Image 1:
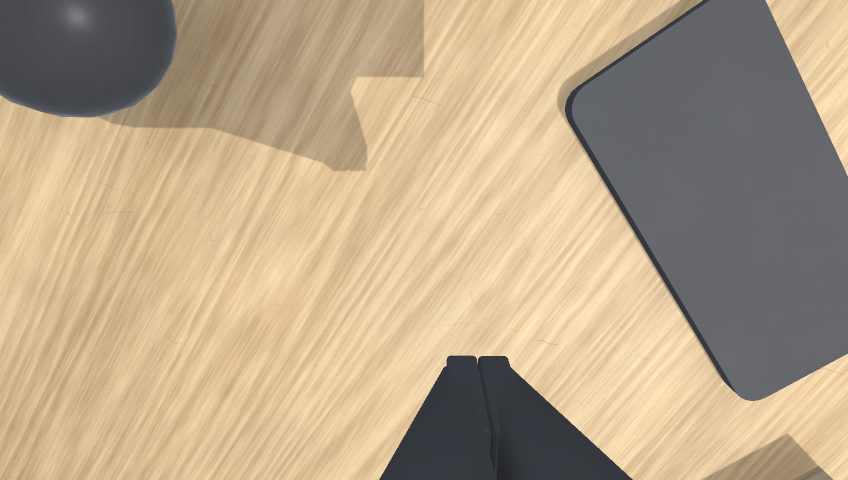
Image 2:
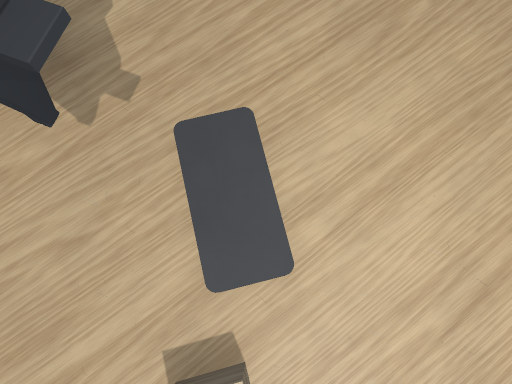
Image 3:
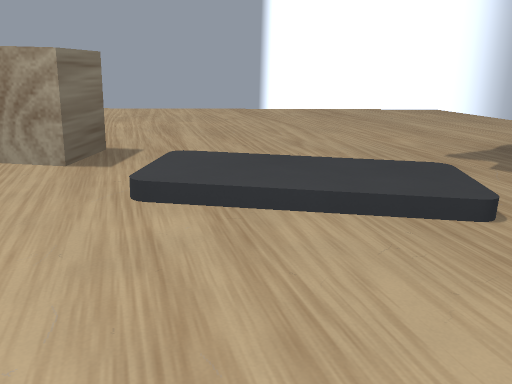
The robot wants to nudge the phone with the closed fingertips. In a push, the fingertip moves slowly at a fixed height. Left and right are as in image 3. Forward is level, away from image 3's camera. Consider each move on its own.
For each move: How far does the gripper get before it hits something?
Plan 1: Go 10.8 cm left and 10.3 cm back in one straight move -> All the way
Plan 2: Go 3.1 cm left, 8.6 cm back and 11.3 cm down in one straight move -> About 11.1 cm
